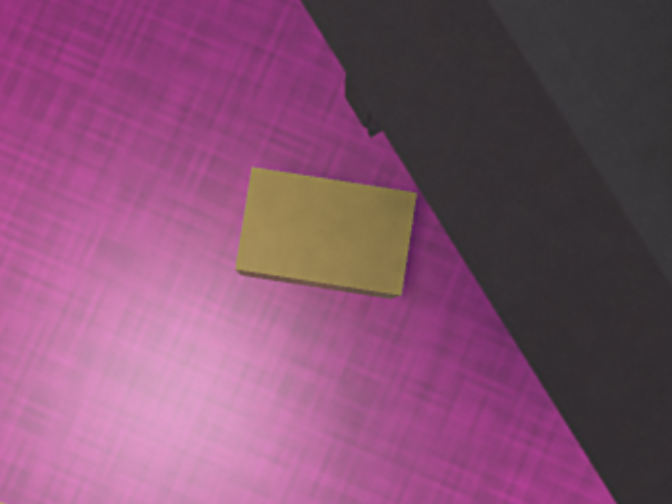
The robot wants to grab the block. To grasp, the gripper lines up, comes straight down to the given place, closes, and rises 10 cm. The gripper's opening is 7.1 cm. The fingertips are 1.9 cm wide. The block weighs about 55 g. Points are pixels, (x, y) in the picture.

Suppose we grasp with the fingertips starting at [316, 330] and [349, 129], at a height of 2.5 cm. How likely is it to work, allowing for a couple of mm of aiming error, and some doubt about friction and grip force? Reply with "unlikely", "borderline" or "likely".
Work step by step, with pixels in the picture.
Way in: clear.
The fingers overlap it by 0.4 cm from their tips.
Width at the pads: 3.5 cm
Once gripped, the pads press on it head-on.
Weight: about 55 g
Center of mass: [324, 236], 0.2 cm horizontally from the middle of where it's gripped
The pads can hold that.
Answer: likely
